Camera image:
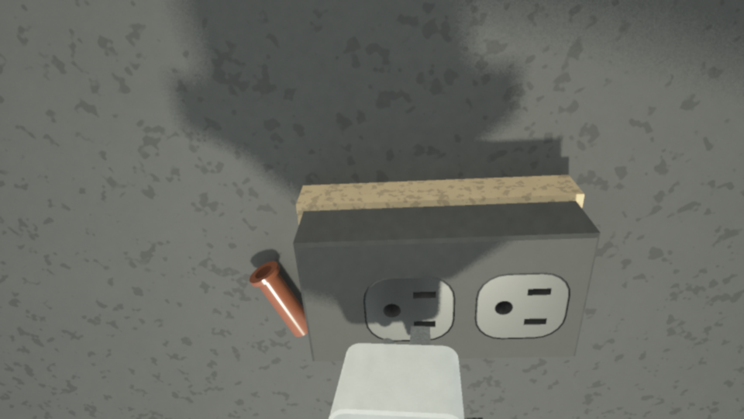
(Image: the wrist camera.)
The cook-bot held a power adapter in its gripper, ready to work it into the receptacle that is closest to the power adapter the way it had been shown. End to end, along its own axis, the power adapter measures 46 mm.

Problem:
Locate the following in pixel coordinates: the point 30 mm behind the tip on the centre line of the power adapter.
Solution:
(400, 409)

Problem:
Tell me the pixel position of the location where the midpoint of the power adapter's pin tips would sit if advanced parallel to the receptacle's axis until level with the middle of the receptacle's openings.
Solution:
(404, 328)

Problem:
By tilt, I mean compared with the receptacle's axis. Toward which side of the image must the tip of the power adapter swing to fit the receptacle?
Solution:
Left

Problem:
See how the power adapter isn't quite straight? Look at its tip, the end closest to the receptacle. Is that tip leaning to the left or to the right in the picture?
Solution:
Right

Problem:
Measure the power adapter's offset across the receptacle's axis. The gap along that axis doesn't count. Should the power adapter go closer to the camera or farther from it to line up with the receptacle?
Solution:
Closer

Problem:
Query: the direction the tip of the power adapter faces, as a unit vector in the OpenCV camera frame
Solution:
[0.11, -0.32, 0.94]

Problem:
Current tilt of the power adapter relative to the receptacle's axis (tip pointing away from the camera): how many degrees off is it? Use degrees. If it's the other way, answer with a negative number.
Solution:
10

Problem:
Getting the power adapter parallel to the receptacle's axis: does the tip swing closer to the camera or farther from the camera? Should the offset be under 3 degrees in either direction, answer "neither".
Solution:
Closer

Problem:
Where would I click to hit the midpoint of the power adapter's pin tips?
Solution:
(405, 343)

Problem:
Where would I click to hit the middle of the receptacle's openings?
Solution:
(409, 310)

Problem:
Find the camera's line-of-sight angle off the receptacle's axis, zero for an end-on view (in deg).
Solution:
41 degrees
